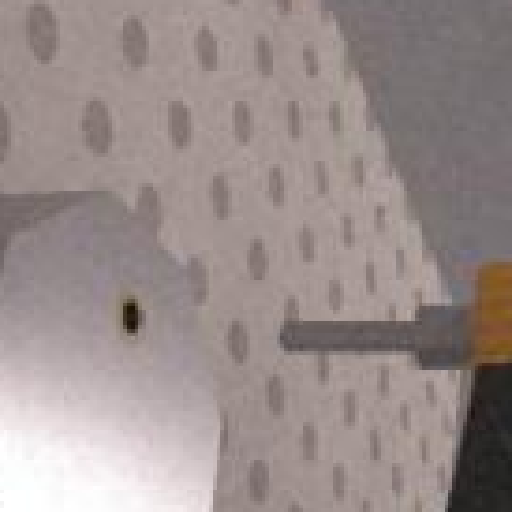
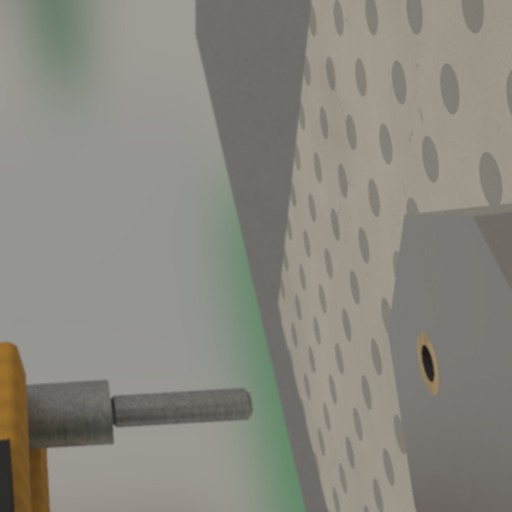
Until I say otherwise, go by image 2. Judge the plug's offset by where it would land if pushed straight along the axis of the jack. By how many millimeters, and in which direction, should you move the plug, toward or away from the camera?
2 mm away from the camera

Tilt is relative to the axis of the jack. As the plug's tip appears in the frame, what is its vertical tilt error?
Tip tilted down

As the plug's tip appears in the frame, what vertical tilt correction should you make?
Tip tilted up

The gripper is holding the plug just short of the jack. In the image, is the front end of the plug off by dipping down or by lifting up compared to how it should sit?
down

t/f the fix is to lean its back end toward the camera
false

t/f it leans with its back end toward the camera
true

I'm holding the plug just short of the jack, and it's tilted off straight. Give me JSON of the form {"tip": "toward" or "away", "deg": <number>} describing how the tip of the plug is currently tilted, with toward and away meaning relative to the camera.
{"tip": "away", "deg": 3.9}

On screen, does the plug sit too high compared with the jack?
No

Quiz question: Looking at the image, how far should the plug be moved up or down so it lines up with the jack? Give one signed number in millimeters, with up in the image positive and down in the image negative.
+3 mm

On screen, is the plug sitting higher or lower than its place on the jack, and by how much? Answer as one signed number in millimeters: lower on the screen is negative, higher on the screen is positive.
-3 mm
